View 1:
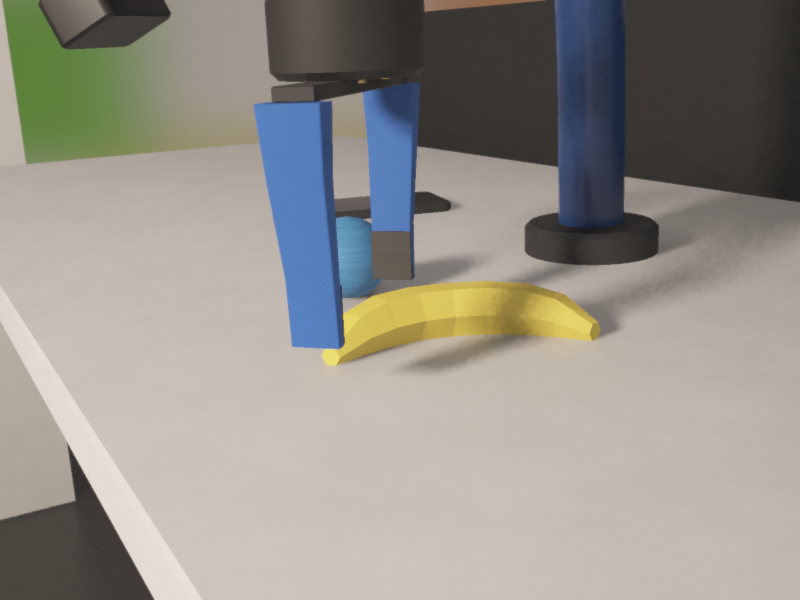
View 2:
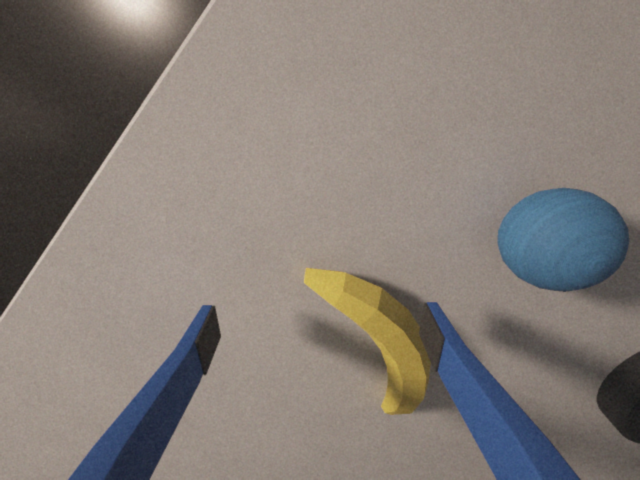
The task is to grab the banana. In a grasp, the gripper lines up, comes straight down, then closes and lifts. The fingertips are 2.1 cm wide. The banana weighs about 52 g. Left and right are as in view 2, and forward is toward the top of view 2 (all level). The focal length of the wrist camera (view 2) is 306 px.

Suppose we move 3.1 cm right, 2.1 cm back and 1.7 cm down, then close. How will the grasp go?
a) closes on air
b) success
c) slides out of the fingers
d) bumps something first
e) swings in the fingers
b

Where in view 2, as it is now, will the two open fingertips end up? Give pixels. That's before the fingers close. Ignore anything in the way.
(284, 328) and (459, 325)
